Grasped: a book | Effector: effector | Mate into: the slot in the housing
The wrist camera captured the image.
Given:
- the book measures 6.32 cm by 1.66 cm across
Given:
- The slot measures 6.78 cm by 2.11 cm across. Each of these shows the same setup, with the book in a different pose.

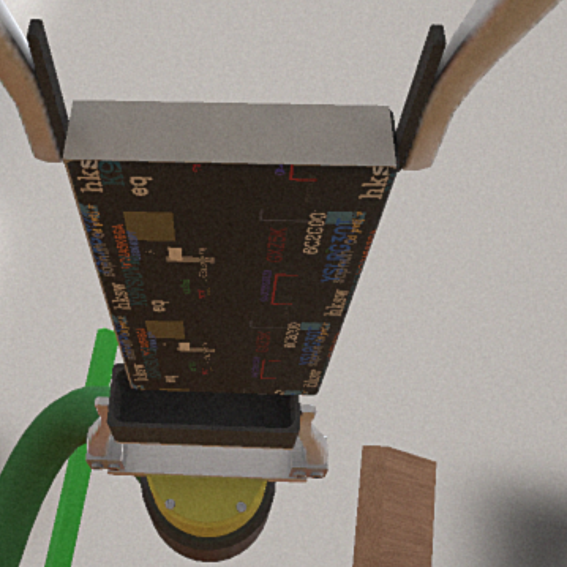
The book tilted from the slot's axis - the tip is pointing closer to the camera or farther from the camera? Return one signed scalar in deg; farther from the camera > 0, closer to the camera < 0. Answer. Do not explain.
0
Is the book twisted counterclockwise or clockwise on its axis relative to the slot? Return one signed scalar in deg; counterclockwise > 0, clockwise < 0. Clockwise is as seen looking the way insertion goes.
0
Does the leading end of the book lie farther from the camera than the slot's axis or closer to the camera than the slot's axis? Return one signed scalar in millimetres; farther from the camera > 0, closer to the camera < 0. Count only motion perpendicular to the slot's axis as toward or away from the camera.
0.2
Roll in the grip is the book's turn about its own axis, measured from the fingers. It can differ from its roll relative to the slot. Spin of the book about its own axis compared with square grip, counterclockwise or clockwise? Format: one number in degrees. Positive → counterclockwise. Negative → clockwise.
0

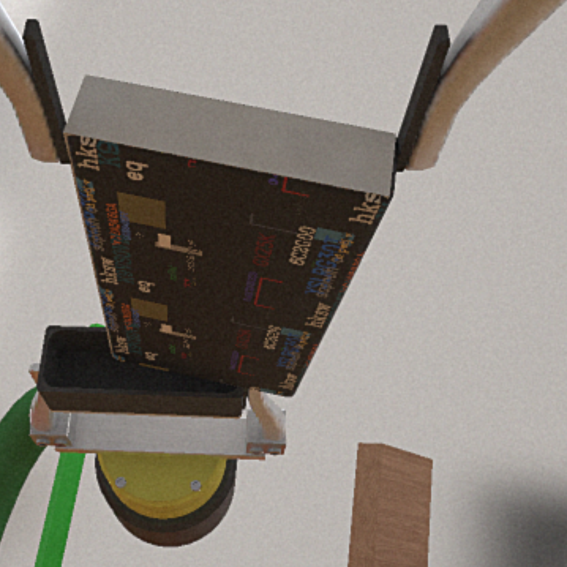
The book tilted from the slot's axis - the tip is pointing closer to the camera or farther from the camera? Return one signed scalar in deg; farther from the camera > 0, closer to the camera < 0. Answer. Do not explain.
3
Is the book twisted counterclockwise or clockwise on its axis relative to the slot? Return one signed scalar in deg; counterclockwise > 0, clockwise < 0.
-10
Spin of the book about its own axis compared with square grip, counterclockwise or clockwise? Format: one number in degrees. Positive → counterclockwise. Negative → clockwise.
-10

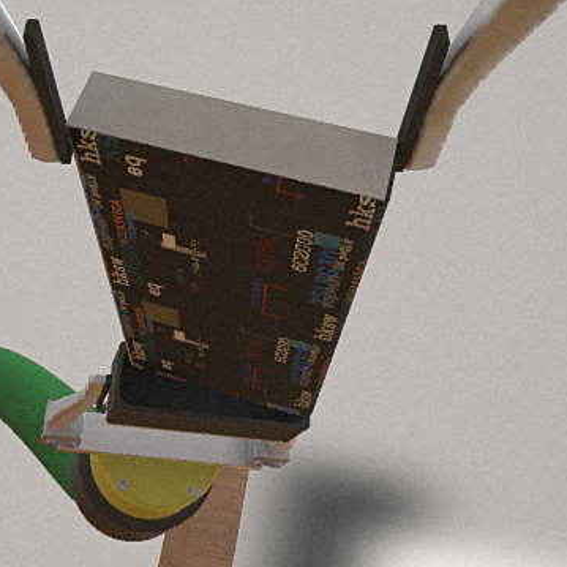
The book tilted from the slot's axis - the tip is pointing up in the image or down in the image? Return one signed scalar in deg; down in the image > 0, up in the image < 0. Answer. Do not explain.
3
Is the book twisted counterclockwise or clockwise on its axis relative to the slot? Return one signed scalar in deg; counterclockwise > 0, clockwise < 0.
-15
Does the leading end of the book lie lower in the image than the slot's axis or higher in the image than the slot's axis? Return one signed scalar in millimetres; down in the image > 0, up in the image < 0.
-1.3
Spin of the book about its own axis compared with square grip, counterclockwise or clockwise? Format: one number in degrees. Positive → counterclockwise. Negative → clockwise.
-15

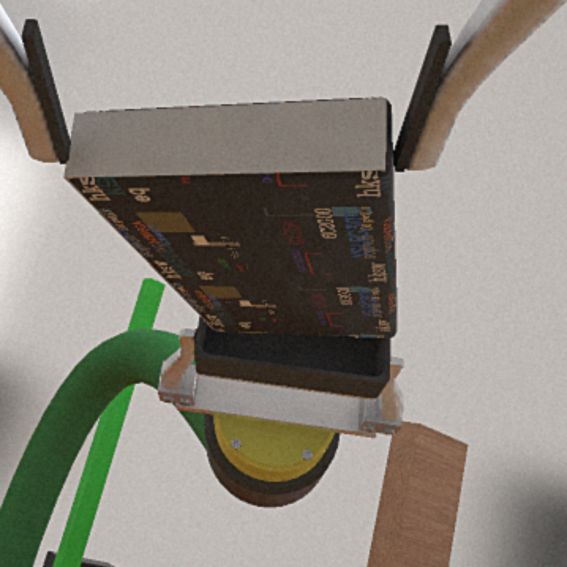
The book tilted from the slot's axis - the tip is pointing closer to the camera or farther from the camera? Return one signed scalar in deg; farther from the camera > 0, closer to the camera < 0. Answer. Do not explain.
10
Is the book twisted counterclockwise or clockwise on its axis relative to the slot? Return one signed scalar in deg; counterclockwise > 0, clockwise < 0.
2
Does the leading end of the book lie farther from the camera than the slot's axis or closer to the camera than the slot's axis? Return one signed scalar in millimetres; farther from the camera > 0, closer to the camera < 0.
3.3
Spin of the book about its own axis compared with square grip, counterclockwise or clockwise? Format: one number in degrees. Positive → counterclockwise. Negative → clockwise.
-3

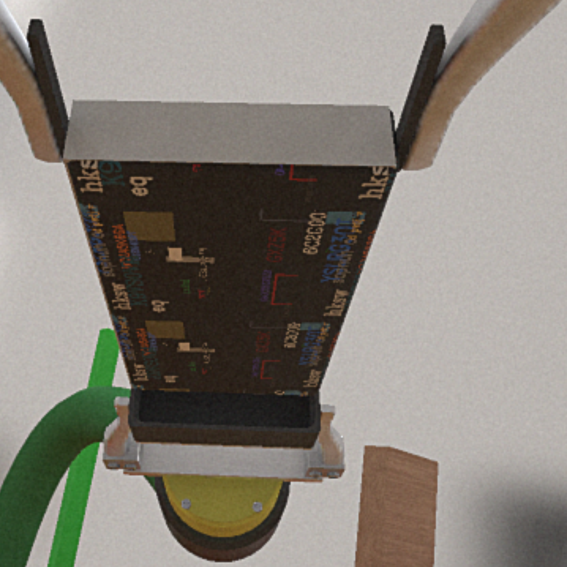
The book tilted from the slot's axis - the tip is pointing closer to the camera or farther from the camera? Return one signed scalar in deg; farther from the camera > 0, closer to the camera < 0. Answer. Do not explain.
0
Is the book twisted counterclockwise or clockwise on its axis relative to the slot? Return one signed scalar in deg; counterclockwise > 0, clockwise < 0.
0
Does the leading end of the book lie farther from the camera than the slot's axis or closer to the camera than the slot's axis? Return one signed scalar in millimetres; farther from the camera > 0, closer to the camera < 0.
0.0
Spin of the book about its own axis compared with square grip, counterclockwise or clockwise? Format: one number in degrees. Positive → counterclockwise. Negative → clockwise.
0

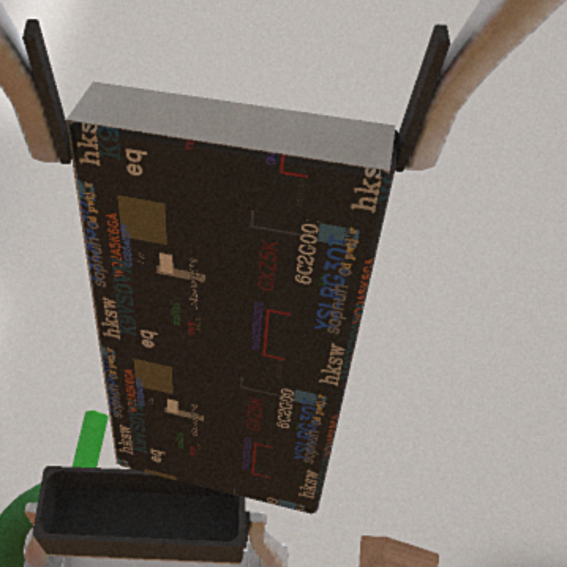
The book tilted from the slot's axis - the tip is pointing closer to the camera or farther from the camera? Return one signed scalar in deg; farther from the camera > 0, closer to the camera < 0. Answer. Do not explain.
-10
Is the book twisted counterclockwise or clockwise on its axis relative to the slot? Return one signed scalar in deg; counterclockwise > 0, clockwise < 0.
-12
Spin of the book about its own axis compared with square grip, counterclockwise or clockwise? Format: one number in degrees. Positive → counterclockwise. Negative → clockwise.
-12

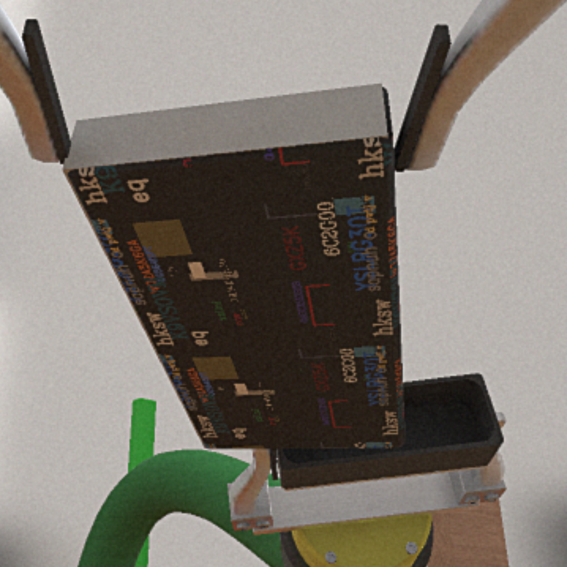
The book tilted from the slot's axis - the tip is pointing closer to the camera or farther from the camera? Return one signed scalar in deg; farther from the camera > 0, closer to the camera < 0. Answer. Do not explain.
-4
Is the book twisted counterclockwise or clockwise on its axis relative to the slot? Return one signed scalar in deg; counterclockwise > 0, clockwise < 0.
-9
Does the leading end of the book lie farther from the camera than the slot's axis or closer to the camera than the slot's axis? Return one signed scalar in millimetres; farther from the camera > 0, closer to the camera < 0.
-8.9
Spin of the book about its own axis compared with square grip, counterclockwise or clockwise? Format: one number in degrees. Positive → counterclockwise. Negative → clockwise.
-2

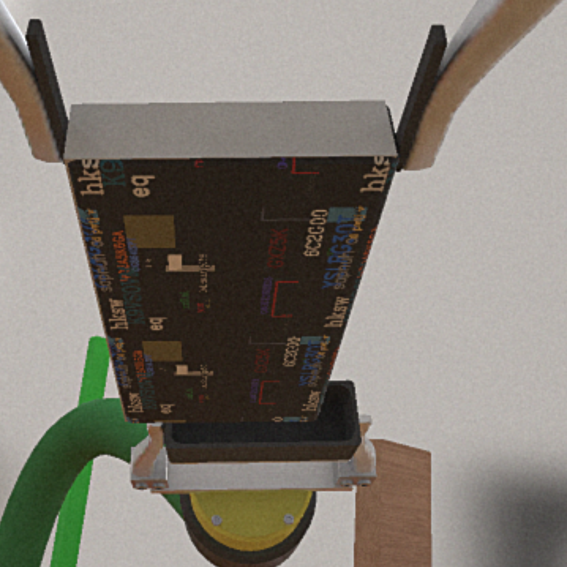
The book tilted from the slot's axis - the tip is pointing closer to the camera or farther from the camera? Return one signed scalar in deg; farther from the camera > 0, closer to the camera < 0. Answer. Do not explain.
-5
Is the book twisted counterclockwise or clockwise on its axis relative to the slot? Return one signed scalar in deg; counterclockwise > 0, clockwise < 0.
0
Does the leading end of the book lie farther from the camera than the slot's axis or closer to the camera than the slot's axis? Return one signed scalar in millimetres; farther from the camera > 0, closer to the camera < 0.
-5.5
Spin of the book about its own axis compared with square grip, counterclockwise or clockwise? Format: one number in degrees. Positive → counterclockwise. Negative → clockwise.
3
